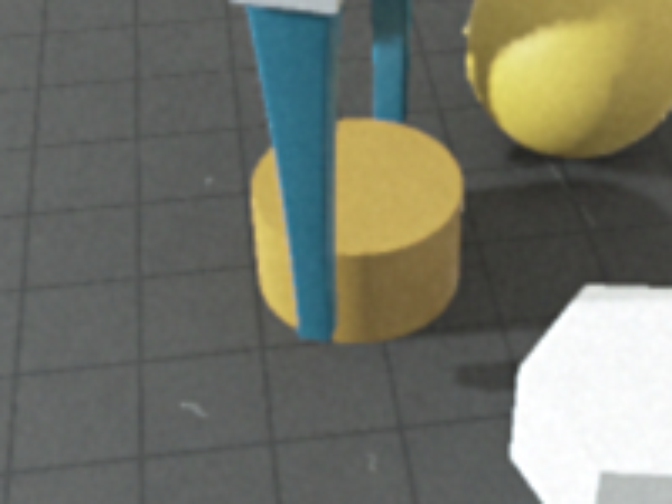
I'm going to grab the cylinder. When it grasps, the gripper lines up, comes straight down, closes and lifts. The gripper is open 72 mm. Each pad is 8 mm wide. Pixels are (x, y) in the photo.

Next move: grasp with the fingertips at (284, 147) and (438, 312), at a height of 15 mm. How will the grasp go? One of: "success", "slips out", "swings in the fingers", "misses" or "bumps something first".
success
